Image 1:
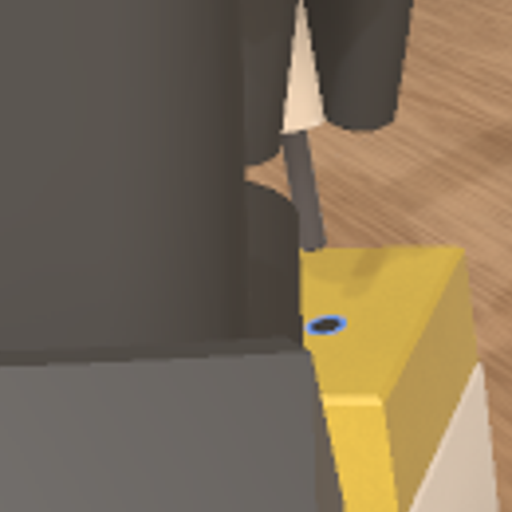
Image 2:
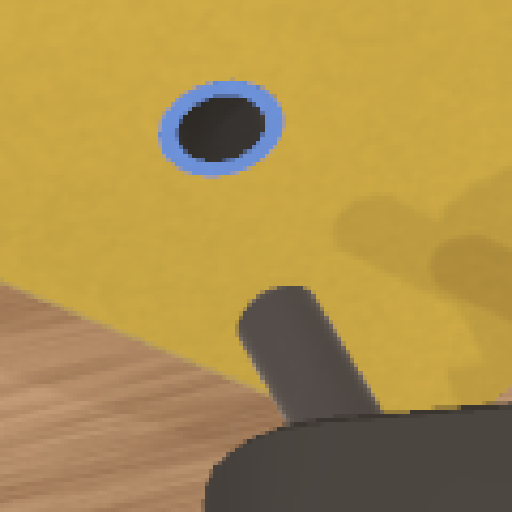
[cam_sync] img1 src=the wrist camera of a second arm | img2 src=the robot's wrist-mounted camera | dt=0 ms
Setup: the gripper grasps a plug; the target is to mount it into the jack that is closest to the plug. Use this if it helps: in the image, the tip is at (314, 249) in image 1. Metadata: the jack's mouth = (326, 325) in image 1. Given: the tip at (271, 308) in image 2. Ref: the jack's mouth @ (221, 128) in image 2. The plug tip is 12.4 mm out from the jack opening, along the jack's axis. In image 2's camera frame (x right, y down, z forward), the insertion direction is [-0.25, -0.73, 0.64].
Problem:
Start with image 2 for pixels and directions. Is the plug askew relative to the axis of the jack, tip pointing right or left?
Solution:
left
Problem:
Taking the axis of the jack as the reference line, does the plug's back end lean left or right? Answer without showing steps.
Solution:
right
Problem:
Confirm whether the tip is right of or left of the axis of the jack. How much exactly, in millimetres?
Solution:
0.0 mm
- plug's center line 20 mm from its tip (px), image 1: (289, 113)
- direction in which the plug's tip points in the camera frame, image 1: [0.19, 0.98, 0.03]
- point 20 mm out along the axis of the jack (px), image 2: (307, 430)
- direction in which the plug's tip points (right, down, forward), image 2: [-0.44, -0.72, 0.54]
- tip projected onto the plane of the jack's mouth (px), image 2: (220, 128)
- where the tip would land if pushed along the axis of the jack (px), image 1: (326, 325)
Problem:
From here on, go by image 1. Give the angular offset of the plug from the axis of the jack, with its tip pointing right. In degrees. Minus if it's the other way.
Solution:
1
